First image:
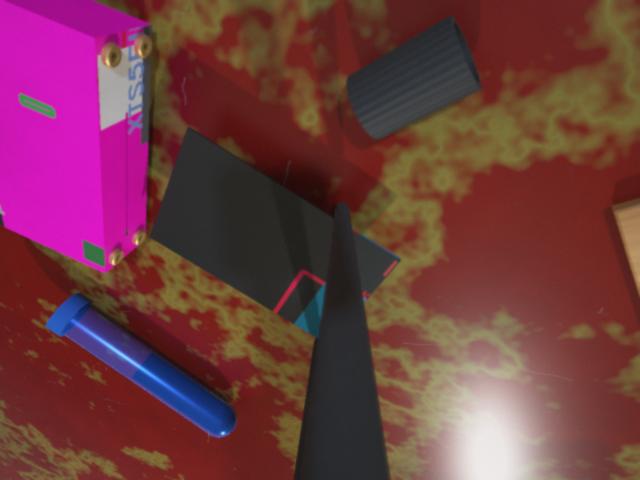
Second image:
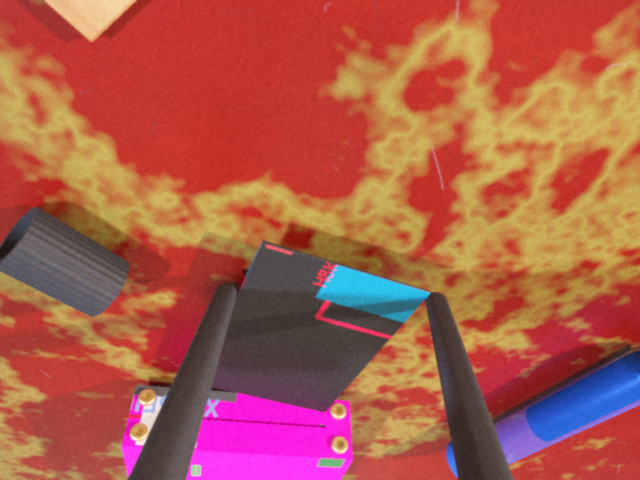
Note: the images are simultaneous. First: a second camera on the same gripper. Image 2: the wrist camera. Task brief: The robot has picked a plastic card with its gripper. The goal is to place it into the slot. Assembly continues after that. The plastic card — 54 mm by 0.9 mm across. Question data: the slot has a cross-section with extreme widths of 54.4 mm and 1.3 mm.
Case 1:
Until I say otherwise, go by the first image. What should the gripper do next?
Swing the plastic card's rear end 8° up in the image and 8° toward the camera, pivoting on its tip. Turn it 3° counterclockwise, as seen from its rear end. Move the plastic card 3.6 mm down in the image and 1.9 mm toward the camera. Then push it straight in.

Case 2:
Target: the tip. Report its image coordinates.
[167, 187]

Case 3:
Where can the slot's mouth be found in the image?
[127, 180]

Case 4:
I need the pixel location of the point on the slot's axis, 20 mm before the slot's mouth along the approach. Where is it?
[175, 201]

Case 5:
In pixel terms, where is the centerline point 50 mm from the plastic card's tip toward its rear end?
[281, 256]

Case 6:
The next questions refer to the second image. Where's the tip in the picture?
[262, 397]

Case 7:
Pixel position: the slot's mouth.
[261, 421]

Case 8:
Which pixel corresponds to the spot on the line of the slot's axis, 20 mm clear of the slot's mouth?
[267, 400]

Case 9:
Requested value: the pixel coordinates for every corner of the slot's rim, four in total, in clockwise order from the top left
[198, 416], [323, 424], [323, 427], [197, 419]

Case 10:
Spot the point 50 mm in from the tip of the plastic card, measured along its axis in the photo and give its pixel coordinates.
[306, 332]

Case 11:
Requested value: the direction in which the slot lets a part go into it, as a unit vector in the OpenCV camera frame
[-0.19, 0.67, 0.72]

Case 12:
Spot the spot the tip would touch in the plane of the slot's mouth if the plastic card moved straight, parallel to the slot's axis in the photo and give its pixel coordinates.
[258, 413]

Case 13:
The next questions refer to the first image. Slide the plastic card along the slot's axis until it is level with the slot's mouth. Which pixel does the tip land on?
[133, 172]

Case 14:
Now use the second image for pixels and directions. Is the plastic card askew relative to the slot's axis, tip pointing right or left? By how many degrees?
left, 11°

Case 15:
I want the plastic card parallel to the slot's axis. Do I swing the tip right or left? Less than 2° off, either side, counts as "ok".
right

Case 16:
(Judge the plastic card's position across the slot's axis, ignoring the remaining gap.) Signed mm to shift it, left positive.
-2.1 mm

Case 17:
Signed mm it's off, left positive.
2.1 mm
